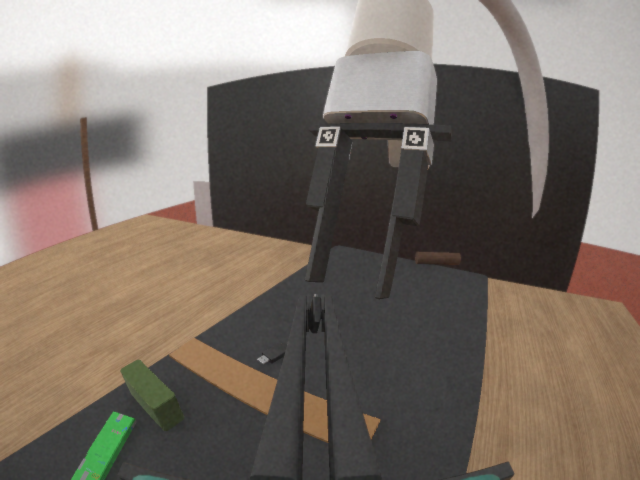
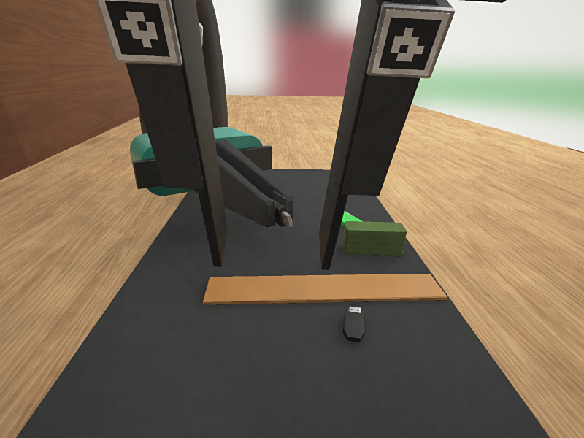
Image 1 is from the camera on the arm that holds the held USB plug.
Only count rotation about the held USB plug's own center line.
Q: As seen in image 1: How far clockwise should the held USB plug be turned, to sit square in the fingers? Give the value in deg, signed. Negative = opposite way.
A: -12

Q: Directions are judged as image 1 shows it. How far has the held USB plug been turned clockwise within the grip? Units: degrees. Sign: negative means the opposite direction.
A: 12

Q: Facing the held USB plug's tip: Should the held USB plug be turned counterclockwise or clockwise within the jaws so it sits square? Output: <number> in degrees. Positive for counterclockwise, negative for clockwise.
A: -12

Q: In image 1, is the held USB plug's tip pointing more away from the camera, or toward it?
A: away
